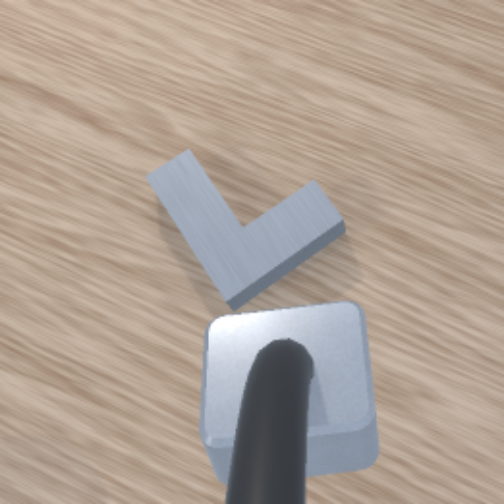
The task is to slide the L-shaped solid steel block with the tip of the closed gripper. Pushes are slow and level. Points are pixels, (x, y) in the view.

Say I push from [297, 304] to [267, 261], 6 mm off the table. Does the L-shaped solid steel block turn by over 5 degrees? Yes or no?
No
